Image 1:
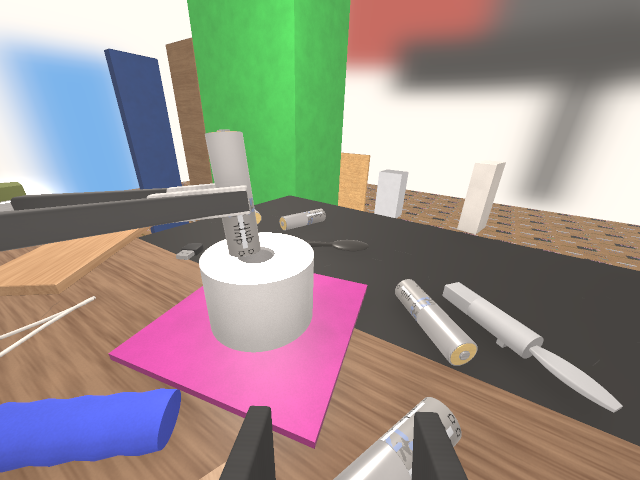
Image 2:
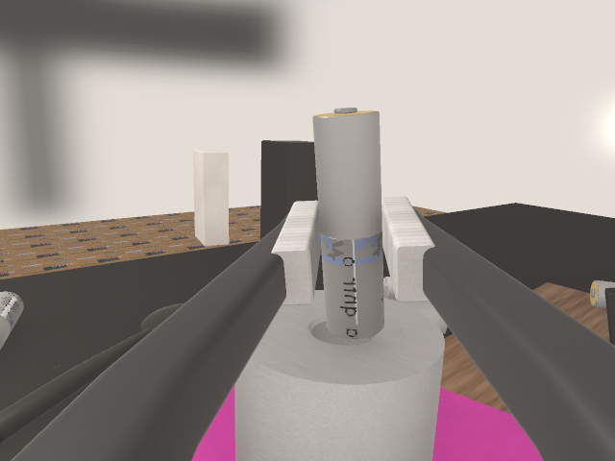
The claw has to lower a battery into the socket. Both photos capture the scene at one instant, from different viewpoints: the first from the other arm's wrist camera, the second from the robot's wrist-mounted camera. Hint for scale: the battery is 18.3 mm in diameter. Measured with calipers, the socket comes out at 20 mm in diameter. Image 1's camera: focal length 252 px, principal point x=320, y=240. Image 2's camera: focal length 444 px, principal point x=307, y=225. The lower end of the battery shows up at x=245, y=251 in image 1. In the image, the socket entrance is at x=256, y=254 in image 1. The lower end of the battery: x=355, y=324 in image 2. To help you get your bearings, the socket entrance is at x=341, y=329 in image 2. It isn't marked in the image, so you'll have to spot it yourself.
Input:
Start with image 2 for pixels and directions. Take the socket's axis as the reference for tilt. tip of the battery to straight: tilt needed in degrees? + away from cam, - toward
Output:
-5°
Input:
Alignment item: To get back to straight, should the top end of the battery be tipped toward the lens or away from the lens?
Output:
The top end should be tipped 5° away from the lens.
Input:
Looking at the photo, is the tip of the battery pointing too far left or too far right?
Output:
It's pointing too far right.
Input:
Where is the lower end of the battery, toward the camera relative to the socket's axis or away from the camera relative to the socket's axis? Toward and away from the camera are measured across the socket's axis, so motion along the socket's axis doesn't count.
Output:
toward
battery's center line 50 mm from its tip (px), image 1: x=229, y=163
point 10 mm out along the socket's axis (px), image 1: x=255, y=239
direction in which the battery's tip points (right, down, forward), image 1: [0.07, 0.94, 0.33]
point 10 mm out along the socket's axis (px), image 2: x=343, y=300
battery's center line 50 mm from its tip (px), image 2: x=348, y=167
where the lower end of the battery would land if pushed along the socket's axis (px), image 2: x=354, y=338
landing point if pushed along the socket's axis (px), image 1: x=245, y=258
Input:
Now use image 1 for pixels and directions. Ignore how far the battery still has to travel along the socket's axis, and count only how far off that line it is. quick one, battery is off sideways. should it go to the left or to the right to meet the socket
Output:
to the right
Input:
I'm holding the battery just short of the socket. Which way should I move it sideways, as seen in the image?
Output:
Right.
